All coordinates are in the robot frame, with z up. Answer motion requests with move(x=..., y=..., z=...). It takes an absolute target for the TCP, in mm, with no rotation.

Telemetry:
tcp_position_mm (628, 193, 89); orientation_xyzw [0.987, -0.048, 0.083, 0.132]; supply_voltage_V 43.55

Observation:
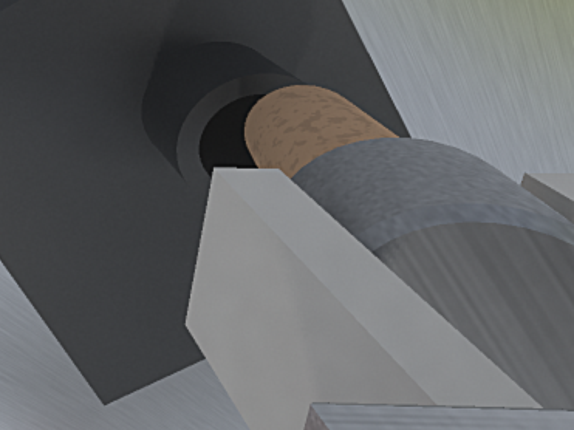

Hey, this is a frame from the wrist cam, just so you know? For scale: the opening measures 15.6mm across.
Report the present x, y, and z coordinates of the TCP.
(628, 193, 89)
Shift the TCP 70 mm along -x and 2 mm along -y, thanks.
move(x=558, y=191, z=89)
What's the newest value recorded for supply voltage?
43.55 V
